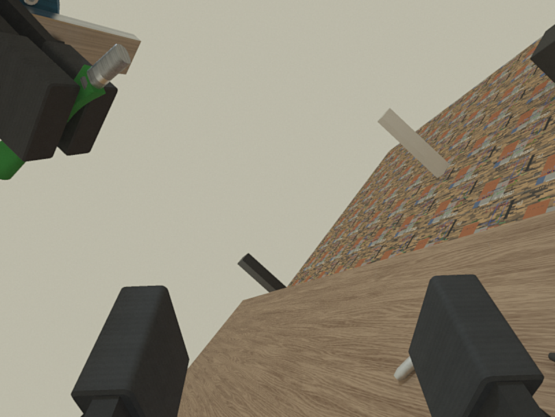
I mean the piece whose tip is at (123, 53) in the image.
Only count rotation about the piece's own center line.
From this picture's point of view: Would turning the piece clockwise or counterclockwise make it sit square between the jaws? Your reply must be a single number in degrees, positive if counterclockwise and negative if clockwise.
+10
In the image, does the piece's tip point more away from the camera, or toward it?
toward
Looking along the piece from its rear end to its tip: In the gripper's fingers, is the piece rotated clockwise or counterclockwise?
counterclockwise
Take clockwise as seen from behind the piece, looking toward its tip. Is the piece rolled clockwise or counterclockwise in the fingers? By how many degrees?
10° counterclockwise
